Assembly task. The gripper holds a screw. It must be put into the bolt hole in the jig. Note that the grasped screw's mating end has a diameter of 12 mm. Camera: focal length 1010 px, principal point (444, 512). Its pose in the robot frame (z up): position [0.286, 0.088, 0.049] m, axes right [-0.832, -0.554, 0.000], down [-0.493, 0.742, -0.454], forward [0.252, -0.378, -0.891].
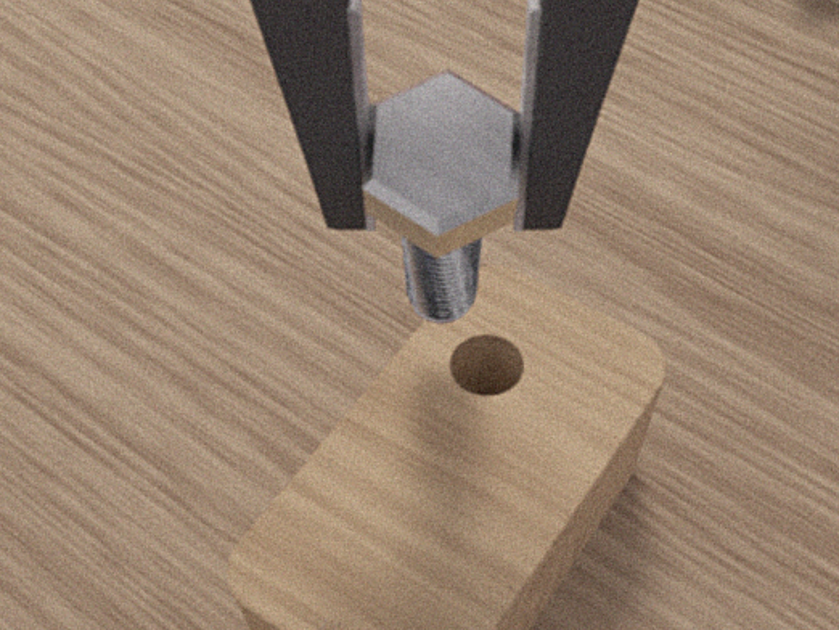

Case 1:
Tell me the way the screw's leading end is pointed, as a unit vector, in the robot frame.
[0.19, -0.27, -0.95]

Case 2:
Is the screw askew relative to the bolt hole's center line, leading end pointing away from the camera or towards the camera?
away

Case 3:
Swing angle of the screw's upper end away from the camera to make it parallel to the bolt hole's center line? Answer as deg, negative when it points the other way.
19.0

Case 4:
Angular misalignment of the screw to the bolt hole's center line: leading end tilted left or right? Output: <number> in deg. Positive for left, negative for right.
1.0

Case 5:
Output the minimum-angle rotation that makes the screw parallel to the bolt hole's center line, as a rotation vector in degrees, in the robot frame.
[16, 11, 0]

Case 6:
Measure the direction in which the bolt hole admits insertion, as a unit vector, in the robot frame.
[0.00, 0.00, -1.00]

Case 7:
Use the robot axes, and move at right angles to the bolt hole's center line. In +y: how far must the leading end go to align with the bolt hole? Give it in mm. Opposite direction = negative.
0.4

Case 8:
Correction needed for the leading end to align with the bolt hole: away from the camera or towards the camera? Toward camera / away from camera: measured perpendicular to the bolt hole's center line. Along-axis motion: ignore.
towards

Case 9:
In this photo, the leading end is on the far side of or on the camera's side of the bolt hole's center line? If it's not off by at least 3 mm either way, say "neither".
far side

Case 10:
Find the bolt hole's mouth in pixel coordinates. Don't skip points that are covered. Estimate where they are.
(486, 364)

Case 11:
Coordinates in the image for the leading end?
(441, 290)

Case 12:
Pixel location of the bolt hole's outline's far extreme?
(487, 334)

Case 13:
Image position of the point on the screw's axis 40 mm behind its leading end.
(442, 179)

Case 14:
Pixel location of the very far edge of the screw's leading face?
(442, 258)

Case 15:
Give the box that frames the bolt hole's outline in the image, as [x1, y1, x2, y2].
[449, 334, 524, 396]

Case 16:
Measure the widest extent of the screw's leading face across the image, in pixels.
69 px

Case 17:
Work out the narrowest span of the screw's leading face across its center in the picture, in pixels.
65 px

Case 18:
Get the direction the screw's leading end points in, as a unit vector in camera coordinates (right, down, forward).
[-0.01, 0.14, 0.99]

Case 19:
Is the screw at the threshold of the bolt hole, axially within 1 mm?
no

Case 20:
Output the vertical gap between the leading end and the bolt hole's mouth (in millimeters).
13.1 mm

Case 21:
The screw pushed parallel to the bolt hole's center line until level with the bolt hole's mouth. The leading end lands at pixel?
(441, 338)

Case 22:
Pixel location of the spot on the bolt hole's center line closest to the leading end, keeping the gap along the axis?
(489, 318)
